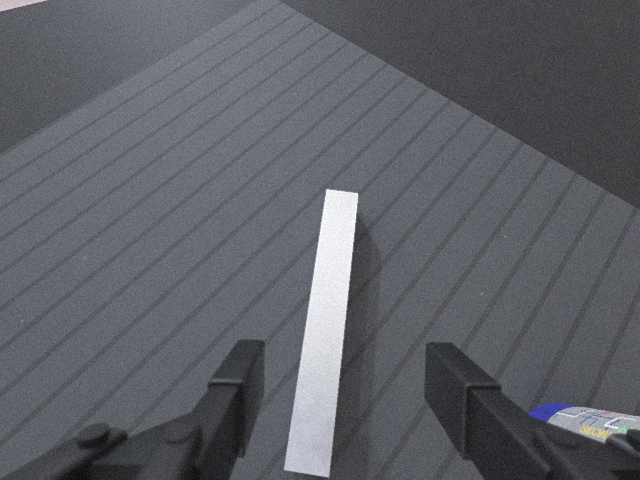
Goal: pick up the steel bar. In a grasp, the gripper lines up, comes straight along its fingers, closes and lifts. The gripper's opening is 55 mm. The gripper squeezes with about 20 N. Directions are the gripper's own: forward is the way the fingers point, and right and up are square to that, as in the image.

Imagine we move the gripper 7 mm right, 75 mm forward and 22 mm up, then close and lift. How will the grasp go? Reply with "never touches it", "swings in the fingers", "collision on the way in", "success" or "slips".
success
